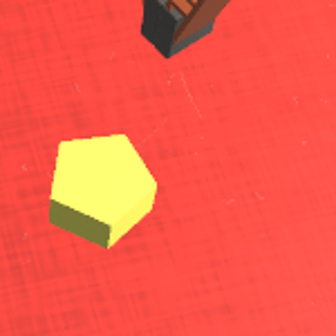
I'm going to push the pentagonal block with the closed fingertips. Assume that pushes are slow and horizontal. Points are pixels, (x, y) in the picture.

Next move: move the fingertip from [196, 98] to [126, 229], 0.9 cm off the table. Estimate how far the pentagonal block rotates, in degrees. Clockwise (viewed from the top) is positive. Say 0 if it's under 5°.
37
